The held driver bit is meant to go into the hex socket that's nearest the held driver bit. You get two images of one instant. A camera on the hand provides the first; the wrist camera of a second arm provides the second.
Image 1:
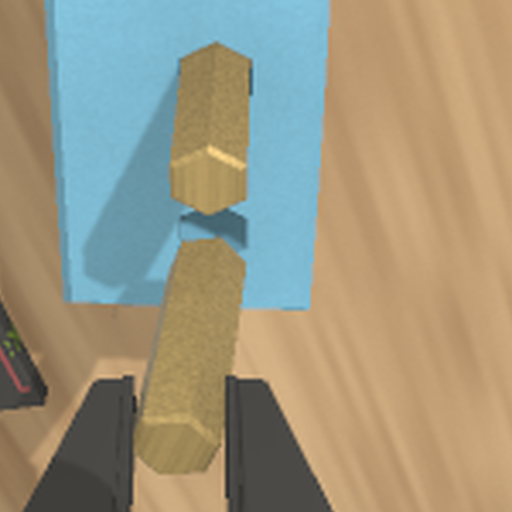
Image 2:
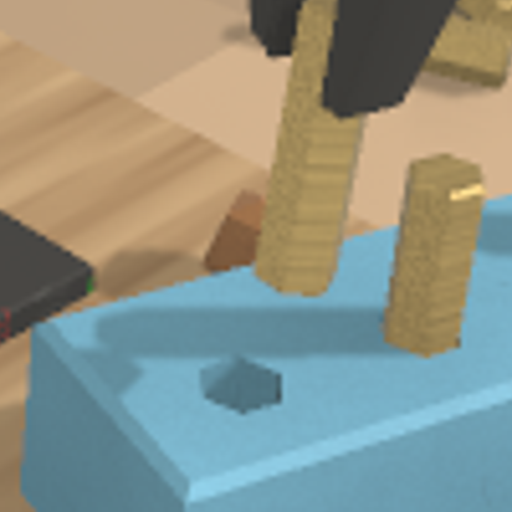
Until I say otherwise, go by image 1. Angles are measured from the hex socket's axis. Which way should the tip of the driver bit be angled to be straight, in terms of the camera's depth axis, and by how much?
Toward the camera, 5°

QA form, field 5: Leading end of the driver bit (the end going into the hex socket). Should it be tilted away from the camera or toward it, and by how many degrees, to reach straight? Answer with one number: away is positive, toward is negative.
-5°

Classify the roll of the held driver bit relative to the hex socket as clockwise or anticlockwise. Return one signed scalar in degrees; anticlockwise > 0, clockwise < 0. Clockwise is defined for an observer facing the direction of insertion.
-19

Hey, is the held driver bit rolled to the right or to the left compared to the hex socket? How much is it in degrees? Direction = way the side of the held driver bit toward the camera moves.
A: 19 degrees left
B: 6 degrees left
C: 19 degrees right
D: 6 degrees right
C

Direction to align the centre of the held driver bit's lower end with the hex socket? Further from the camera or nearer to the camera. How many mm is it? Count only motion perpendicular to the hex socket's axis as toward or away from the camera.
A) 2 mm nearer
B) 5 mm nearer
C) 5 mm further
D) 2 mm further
C
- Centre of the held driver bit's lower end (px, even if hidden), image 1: (208, 264)
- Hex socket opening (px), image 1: (213, 232)
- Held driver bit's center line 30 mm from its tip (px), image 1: (176, 434)
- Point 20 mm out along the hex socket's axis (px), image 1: (206, 340)
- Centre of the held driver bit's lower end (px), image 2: (293, 279)
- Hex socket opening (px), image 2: (241, 385)
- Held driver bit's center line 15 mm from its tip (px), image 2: (317, 153)
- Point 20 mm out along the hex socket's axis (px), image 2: (261, 230)
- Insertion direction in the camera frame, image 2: [-0.12, 0.86, 0.50]
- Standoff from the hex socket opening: 12 mm
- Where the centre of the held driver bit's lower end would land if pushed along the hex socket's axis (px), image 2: (280, 371)
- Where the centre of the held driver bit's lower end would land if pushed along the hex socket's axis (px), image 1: (212, 201)

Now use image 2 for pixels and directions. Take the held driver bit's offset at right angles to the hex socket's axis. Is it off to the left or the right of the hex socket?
right

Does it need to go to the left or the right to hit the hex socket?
left
